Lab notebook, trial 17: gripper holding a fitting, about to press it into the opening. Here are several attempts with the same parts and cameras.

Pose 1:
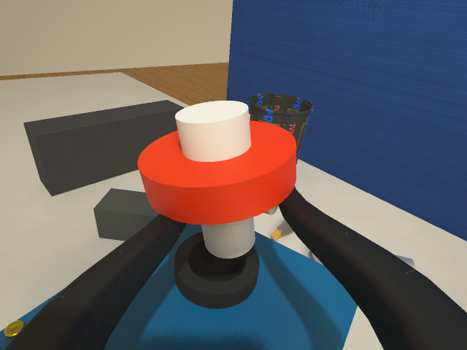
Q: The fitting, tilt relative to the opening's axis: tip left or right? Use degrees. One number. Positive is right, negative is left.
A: 10
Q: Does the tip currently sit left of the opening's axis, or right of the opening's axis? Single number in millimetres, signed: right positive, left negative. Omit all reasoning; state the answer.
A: 5
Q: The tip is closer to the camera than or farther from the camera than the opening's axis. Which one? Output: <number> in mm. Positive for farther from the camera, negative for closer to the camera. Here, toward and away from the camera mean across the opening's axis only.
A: 4
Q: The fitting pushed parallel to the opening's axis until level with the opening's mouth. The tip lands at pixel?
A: (229, 251)
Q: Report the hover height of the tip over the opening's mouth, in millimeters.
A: 6 mm

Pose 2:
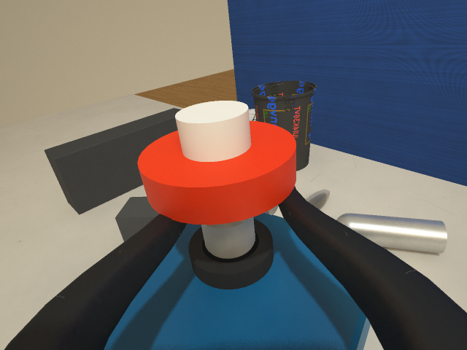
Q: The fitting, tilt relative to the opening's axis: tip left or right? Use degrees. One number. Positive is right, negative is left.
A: 0
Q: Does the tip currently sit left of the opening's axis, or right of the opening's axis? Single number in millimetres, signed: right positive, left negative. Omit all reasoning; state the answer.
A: 0
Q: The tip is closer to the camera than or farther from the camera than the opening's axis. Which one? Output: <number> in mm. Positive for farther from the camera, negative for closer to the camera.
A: 0
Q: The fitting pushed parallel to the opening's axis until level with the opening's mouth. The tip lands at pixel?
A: (230, 241)
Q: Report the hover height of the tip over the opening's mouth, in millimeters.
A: 0 mm

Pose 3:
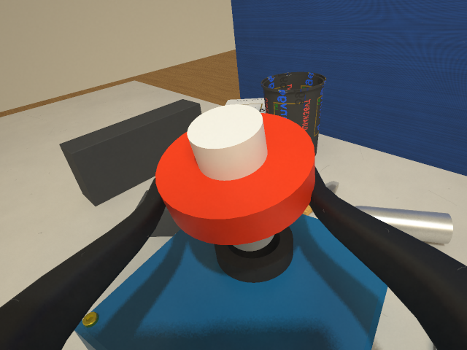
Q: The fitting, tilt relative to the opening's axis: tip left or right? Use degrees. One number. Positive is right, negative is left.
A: 5
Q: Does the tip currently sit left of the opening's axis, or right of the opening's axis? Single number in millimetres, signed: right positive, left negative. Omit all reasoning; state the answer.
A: 0
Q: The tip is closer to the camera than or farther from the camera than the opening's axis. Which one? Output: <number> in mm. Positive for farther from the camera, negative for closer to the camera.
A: -1
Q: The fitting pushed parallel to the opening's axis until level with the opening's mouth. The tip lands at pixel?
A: (252, 238)
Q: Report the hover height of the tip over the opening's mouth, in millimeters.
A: 4 mm

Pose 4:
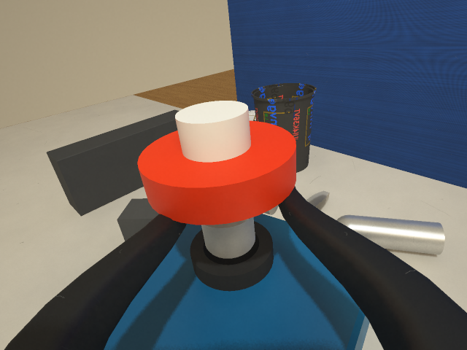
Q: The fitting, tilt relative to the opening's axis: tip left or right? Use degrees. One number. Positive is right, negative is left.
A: 0
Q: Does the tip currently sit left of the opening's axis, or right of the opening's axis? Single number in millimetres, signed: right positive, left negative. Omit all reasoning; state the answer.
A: 0
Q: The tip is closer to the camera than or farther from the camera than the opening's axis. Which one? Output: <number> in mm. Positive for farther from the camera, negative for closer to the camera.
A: -1
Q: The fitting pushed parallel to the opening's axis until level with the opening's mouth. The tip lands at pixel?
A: (231, 245)
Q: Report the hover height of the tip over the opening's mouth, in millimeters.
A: 3 mm

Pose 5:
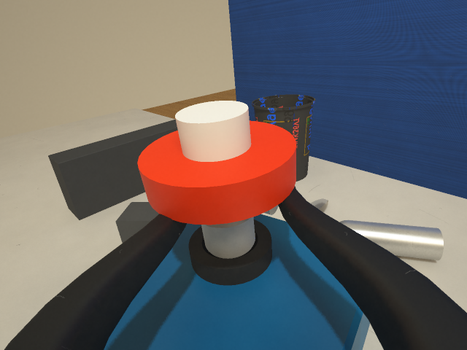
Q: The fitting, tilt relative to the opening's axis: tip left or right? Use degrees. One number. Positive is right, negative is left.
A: 1
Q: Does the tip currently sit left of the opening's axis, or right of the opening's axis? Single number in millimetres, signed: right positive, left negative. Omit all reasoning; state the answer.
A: 0
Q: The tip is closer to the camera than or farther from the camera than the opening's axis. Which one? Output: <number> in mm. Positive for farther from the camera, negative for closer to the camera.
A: -2
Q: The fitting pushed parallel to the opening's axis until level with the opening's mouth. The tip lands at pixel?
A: (230, 242)
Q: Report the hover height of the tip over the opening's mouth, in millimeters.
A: 1 mm

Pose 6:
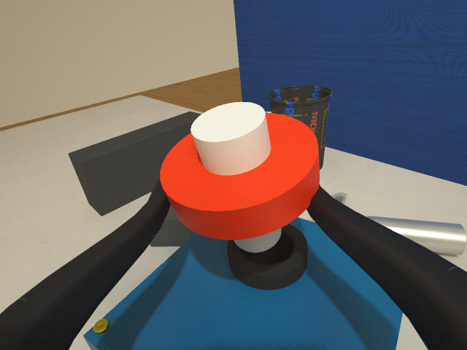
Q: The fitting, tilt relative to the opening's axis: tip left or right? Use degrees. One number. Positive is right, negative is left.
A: 7
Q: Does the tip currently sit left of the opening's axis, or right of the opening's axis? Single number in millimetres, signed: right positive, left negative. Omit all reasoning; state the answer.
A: -4
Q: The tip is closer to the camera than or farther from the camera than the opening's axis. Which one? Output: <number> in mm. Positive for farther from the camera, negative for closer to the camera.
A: 0
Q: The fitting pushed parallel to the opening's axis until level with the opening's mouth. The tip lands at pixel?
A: (258, 244)
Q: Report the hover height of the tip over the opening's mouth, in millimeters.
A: 7 mm

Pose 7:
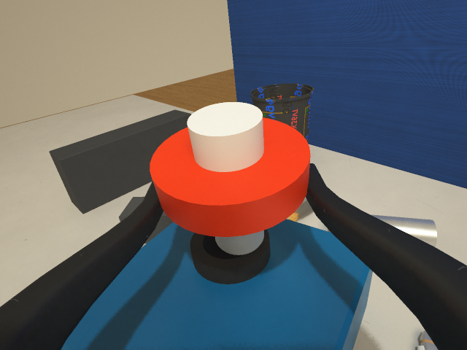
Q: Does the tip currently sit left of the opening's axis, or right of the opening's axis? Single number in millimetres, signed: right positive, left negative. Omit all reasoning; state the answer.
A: 5
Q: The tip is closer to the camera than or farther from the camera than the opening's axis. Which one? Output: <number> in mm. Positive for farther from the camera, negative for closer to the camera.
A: -3
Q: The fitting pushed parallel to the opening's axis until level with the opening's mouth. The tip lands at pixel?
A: (240, 241)
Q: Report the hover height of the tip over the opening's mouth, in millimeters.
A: 3 mm

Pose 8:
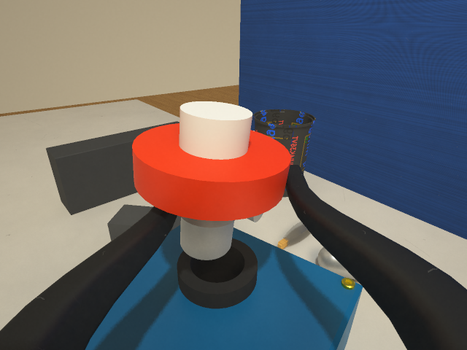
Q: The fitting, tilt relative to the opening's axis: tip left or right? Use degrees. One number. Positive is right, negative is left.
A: -5
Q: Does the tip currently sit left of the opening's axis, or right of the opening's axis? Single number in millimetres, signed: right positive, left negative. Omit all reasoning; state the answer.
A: -5
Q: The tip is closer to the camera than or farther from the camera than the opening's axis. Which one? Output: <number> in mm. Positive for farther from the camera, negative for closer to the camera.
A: -2
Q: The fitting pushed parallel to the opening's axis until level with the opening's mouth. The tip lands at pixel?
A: (206, 265)
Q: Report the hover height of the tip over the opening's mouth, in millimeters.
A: 12 mm
